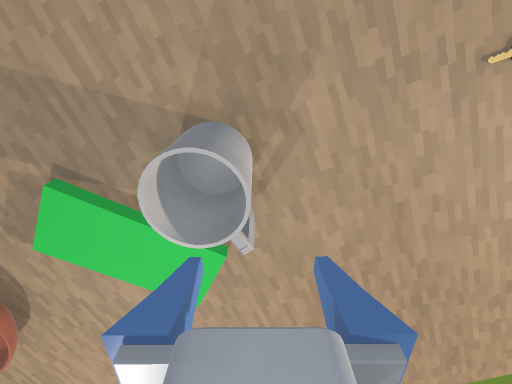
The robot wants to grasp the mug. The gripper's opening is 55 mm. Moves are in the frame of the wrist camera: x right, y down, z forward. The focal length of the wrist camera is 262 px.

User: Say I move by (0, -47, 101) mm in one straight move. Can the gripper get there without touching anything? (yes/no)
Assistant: yes

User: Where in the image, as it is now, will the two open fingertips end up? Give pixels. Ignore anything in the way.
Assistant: (226, 178) and (288, 178)

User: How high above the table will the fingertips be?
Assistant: 66 mm

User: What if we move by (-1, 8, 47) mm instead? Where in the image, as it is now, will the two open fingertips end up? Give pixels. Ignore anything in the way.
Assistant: (215, 256) and (297, 256)

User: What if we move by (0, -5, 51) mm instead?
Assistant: (217, 235) and (297, 235)

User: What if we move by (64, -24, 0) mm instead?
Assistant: (332, 215) and (444, 214)

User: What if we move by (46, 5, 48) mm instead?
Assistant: (285, 252) and (367, 251)

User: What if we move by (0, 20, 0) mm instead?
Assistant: (202, 305) and (314, 304)

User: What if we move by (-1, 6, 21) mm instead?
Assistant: (207, 264) and (304, 264)

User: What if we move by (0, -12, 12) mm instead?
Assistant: (207, 235) and (309, 234)

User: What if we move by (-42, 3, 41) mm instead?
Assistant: (150, 251) and (235, 251)
